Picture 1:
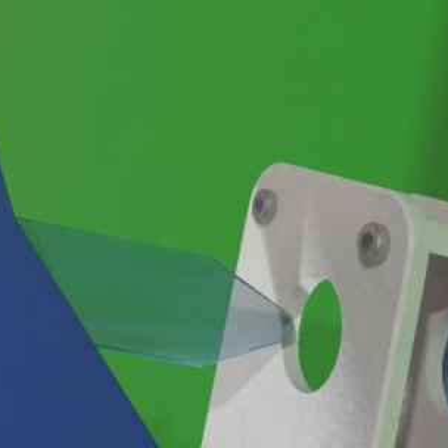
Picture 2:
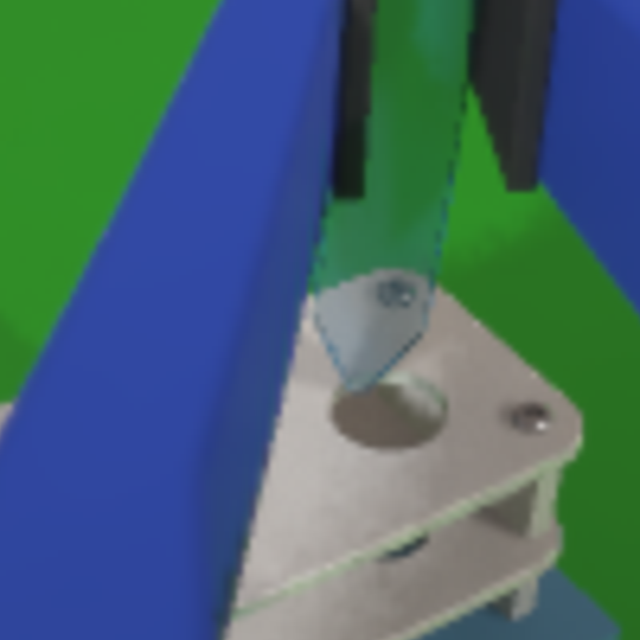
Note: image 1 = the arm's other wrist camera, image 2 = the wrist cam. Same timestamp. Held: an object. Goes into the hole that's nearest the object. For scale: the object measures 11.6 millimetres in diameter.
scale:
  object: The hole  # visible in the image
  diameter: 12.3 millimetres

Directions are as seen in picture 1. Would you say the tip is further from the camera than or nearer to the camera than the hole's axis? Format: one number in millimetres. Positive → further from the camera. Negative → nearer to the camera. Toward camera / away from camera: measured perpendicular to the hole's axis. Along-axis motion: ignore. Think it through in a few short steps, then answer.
Picture 1: tip at [286, 327], hole at [310, 332]
Picture 2: tip at [358, 384], hole at [388, 409]
Let g be the gap along the axis, d the offset away from picture 1's camera, and s the offset downward in picture 1
s ≈ 0.0 mm
In picture 1 it looks 2.4 mm out along the axis: 0.88 g + 0.48 d = 2.4
In picture 2 it looks -3.3 mm across the axis (right is positive): -0.72 d - 0.69 s = -3.3
Solving: g = 0.2 mm, d = 4.6 mm
Answer: +4.6
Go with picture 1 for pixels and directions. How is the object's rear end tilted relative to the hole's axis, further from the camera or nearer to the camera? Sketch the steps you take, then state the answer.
If it were straight, the object would be seen about 62° from end-on
It's seen about 57° from end-on
Its rear end leans 62 - 57 = 5° nearer to the camera, so its tip points further from the camera
Answer: nearer
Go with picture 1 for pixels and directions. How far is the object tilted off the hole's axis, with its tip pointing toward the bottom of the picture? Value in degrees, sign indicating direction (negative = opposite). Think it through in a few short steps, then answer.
Tip at [286, 327]
20 mm back along its center line: [119, 294]
If it were straight, that would be at [113, 288]
The difference has a component of 4.3 px toward the bottom of the picture
At about 9.66 px/mm, that's 4.3 / 9.66 = 0.4 mm
Its rear end leans asin(0.4 / 20) = 1° that way, so its tip points toward the top of the picture
Answer: -1
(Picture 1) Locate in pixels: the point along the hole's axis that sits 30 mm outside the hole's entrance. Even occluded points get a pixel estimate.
[40, 272]
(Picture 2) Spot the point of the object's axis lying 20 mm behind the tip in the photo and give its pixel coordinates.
[380, 247]
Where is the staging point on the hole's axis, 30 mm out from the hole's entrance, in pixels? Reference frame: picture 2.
[410, 176]
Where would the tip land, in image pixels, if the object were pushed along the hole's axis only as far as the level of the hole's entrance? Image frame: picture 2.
[358, 386]
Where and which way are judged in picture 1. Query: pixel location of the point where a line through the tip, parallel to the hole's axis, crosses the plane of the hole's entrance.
[289, 327]
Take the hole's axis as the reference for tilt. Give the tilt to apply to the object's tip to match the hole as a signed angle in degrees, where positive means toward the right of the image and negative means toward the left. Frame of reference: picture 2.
+3°
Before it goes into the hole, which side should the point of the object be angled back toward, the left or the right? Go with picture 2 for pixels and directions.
It should be angled back toward the right.
